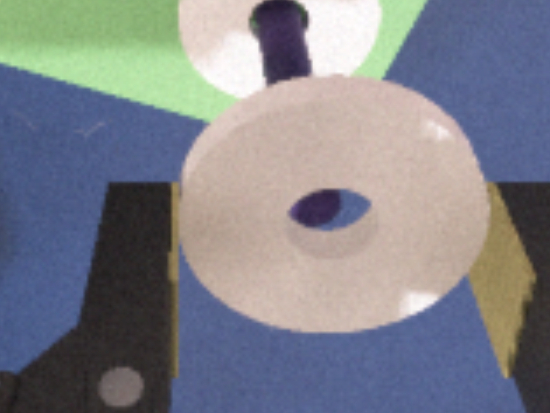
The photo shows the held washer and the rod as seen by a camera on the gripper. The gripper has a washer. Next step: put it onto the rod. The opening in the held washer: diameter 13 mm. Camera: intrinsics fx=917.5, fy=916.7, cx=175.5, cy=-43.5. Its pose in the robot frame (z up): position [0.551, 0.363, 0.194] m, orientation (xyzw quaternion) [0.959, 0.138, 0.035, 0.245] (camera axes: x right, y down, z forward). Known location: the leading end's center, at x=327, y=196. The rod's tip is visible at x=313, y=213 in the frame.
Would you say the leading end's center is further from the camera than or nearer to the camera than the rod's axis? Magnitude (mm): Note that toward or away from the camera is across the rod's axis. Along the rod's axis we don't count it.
12.4 mm nearer
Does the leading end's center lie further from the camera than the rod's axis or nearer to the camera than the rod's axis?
Nearer
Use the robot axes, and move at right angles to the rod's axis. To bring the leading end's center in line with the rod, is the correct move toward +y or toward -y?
-y
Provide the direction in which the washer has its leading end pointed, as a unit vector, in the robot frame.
[0.04, -0.01, -1.00]
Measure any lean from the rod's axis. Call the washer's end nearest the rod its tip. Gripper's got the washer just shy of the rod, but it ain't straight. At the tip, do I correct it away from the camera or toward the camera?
Toward
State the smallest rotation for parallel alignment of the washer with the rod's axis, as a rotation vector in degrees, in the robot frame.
[1, 2, 0]
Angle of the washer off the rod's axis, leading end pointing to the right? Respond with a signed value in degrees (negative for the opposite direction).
+2
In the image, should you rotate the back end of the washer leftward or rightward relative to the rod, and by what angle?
Rightward, 2°
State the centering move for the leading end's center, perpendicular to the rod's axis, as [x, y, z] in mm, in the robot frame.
[3.8, -12.1, 0.0]
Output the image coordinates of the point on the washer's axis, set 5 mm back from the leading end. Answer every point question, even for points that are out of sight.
x=331, y=221
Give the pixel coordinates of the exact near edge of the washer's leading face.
x=304, y=75
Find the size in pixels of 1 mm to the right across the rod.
6.3
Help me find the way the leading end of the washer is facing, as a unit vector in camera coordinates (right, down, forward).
[0.04, -0.46, 0.89]
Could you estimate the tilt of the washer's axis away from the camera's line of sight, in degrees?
42
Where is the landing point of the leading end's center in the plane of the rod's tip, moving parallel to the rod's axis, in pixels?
x=318, y=152
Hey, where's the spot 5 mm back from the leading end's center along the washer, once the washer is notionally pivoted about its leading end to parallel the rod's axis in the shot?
x=332, y=221
